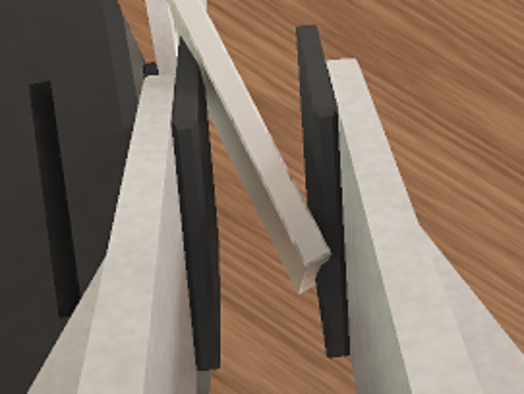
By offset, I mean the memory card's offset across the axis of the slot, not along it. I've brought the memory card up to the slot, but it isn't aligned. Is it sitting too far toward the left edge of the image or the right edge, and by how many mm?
The right edge, 20.7 mm
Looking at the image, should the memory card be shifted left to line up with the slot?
Yes
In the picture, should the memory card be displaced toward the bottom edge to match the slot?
Yes
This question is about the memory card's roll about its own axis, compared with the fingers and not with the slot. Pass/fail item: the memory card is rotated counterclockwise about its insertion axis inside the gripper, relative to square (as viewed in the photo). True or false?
True
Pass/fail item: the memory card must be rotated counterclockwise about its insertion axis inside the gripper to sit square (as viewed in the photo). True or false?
False
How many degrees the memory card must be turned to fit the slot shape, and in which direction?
15° clockwise
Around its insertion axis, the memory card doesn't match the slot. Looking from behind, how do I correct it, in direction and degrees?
Clockwise by 15°
